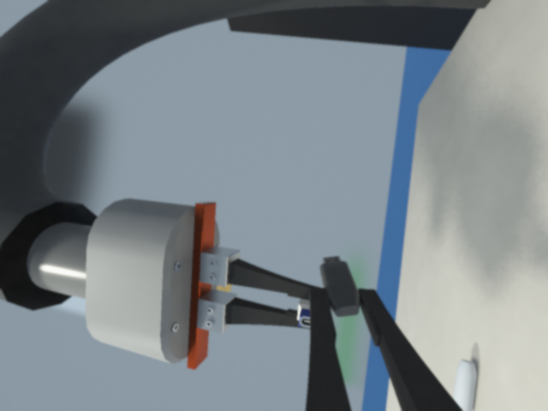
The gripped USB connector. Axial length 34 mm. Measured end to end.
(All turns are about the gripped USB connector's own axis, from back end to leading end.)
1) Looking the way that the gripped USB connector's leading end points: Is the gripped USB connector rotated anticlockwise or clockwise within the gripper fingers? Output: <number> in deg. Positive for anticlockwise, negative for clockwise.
9
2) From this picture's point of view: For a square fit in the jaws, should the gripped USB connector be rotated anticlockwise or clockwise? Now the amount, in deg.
Clockwise, 9°
